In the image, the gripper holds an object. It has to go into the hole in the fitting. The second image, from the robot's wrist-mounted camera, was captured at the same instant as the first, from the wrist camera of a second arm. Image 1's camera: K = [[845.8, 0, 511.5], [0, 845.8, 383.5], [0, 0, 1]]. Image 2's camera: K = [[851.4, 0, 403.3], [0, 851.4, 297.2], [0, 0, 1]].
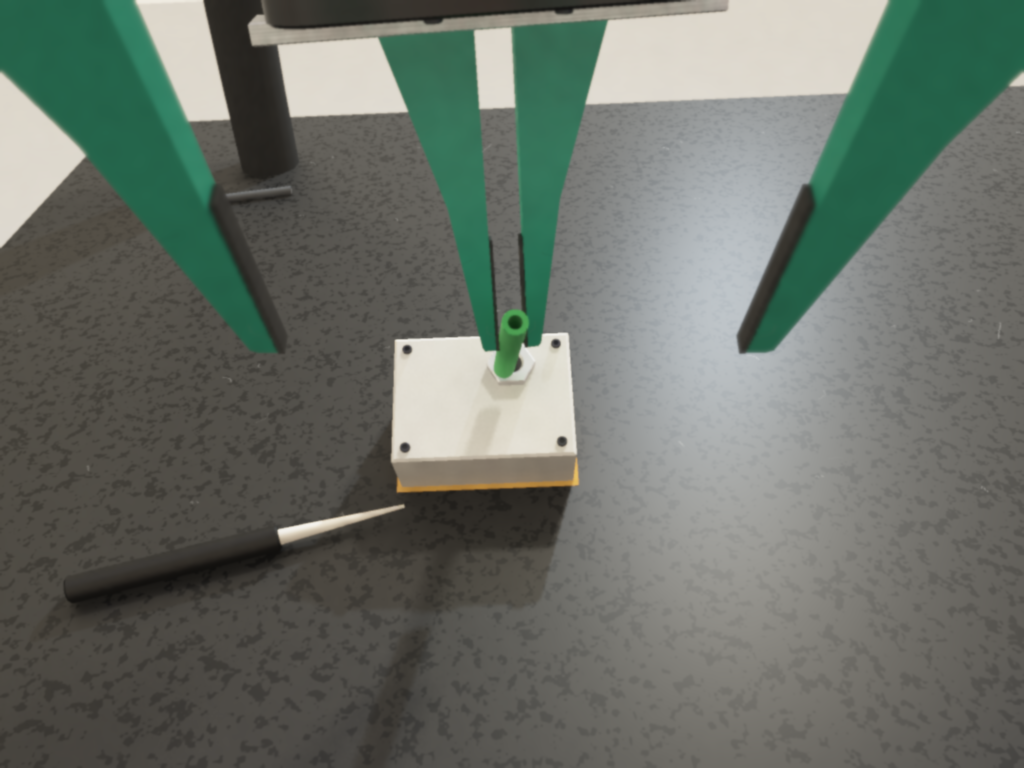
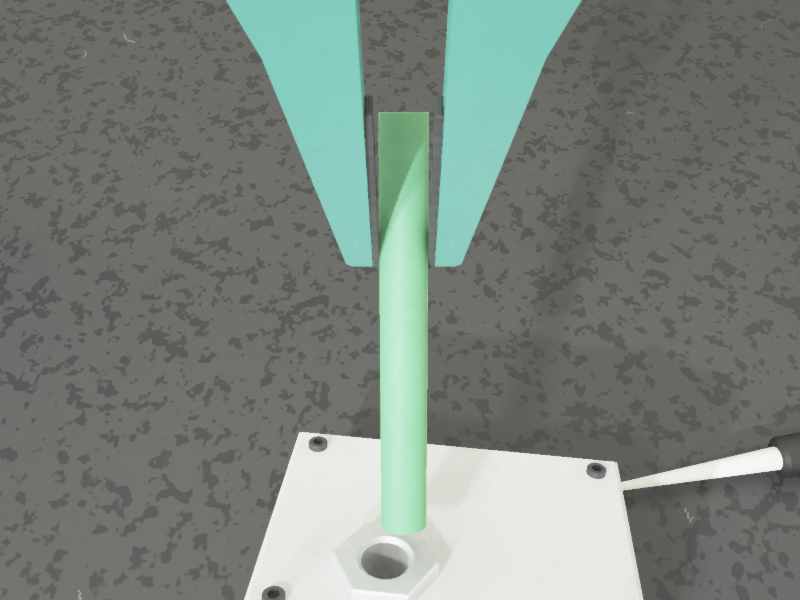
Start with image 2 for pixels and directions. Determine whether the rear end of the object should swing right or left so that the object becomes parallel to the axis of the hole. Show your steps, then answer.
Tip at (403, 523)
50 mm back along its center line: (403, 264)
If it were straight, that would be at (417, 292)
The difference has a component of 14.8 px left
At about 5.92 px/mm, that's 14.8 / 5.92 = 2.5 mm
Its rear end leans asin(2.5 / 50) = 3° that way, so its tip points right
So: right

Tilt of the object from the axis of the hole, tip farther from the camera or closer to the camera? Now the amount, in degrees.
16° closer

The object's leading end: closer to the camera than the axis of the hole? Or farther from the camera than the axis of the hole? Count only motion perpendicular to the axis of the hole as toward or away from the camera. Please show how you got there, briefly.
Image 2: tip at (403, 523), hole at (385, 557)
Image 1: tip at (503, 367), hole at (510, 362)
Let g be the gap along the axis, d the offset away from image 2's camera, and s the offset to the right in image 2
s ≈ 3.1 mm
In image 2 it looks 6.2 mm out along the axis: 0.7 g + 0.72 d - 0.01 s = 6.2
In image 1 it looks -2.2 mm out along the axis: 0.46 g - 0.89 d - 0.05 s = -2.2
Solving: g = 4.3 mm, d = 4.5 mm
So: farther

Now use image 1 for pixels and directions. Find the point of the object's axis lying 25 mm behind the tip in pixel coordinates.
(507, 355)

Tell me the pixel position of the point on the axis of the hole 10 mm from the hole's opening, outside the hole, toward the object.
(510, 350)

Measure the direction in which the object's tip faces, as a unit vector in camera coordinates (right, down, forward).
[-0.06, 0.17, 0.98]

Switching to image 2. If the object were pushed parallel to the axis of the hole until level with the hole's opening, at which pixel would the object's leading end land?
(402, 540)

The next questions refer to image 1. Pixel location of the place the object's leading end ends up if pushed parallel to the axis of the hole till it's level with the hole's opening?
(504, 372)

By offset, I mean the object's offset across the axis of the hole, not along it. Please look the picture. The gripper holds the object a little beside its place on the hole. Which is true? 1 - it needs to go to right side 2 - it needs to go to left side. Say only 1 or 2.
1

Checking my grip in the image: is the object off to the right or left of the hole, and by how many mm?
Left, 2.9 mm

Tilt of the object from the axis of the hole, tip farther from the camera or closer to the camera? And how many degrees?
16° farther
